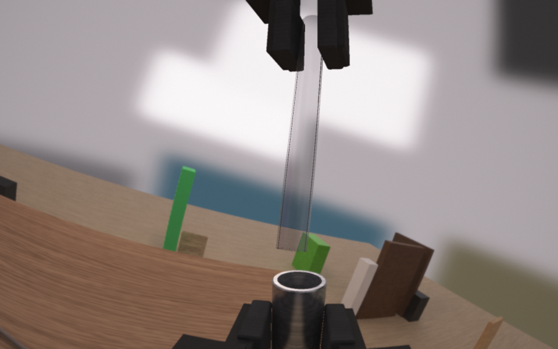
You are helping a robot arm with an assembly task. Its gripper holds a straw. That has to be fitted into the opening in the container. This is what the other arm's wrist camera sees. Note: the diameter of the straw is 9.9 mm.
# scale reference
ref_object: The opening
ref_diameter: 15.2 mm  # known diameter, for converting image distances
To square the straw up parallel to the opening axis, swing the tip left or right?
right
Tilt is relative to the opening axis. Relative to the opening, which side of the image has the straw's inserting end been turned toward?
Left
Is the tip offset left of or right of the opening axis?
left
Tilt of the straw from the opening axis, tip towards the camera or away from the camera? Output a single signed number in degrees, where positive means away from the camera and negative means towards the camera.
-13
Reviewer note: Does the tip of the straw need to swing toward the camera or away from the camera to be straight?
The tip needs to swing 13° away from the camera.
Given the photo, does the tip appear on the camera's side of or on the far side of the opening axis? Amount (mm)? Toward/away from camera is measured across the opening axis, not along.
2.5 mm to the camera's side
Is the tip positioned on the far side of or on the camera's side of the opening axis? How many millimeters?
2.5 mm to the camera's side
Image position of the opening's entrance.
(299, 279)
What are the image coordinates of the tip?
(291, 249)
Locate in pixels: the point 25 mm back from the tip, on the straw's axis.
(299, 173)
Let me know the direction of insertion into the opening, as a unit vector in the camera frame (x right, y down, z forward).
[-0.03, 1.00, 0.03]
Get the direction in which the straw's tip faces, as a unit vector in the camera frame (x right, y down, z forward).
[-0.11, 0.97, -0.20]
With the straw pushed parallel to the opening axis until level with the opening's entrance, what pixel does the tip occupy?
(290, 282)
